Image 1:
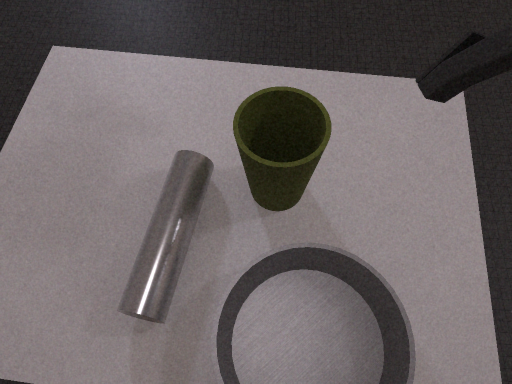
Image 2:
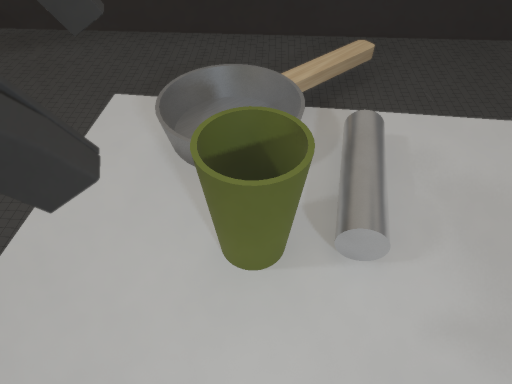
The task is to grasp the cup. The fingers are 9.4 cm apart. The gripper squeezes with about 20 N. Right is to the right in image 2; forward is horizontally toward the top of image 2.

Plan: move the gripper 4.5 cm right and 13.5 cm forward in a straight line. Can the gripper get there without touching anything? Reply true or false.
true
